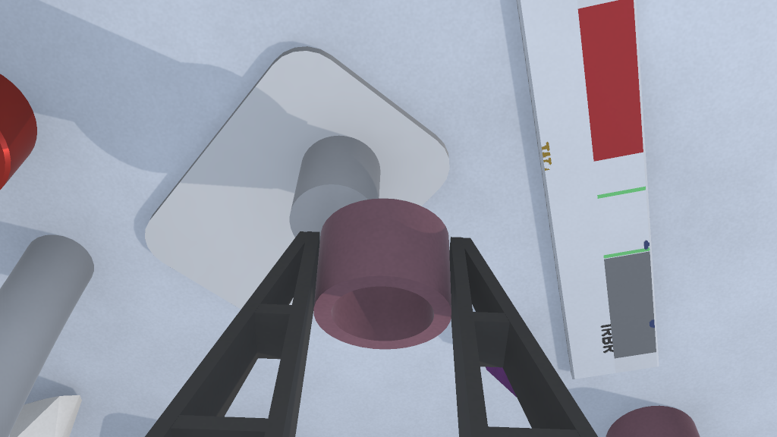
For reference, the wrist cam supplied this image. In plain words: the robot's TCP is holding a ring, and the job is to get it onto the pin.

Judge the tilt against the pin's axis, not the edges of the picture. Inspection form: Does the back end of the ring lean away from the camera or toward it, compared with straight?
The back end leans 18° away from the camera.

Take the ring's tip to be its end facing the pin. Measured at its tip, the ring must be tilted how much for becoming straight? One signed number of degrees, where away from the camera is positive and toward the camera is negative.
+18°

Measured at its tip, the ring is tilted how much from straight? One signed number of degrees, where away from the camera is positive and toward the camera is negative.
-18°

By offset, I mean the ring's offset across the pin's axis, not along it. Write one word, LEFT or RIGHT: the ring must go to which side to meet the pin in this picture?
LEFT

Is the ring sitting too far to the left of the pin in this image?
No

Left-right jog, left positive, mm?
10.8 mm

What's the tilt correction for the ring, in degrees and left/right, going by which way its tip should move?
2° right
